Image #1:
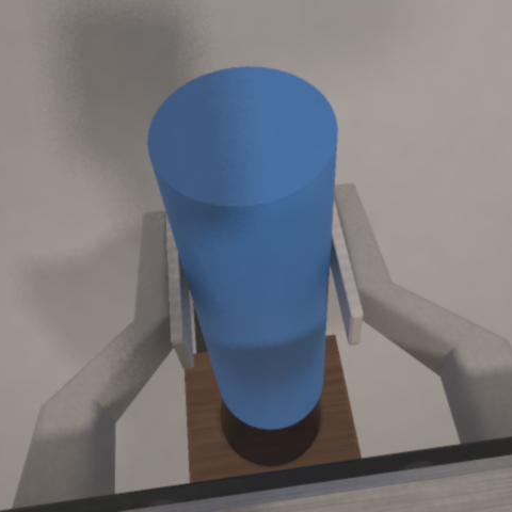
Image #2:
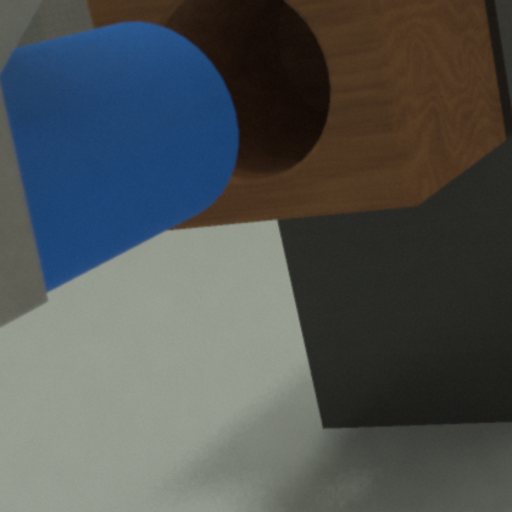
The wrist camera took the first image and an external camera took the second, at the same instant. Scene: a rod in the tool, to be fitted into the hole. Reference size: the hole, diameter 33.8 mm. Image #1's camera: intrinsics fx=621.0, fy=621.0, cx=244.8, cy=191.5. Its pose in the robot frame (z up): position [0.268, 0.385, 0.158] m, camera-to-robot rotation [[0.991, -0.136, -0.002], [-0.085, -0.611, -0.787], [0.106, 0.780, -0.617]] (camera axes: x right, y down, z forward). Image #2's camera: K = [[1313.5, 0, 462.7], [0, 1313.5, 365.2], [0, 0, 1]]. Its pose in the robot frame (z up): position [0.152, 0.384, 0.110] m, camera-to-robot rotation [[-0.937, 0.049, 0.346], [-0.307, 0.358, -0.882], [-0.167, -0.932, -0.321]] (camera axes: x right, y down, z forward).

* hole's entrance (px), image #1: (270, 412)
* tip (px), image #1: (270, 375)
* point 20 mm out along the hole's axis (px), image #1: (266, 390)
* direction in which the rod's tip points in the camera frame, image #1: [0.08, 0.61, 0.79]
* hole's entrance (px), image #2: (238, 84)
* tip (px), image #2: (147, 124)
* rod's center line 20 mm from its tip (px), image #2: (73, 152)
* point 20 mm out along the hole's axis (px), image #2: (181, 105)
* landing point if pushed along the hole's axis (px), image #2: (231, 93)
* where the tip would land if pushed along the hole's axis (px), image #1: (275, 407)

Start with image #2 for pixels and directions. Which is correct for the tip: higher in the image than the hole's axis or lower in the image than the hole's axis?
lower

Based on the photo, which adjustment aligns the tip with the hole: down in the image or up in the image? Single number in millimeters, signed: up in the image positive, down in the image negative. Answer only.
0.9

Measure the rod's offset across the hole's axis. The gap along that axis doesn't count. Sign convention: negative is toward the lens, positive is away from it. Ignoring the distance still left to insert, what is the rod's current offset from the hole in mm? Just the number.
2.0

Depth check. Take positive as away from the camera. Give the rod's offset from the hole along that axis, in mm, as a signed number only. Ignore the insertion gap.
+2.0

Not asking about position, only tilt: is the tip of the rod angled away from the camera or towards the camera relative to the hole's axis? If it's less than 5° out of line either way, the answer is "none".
none

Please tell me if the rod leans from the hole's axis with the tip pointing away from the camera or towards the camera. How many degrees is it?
1° towards
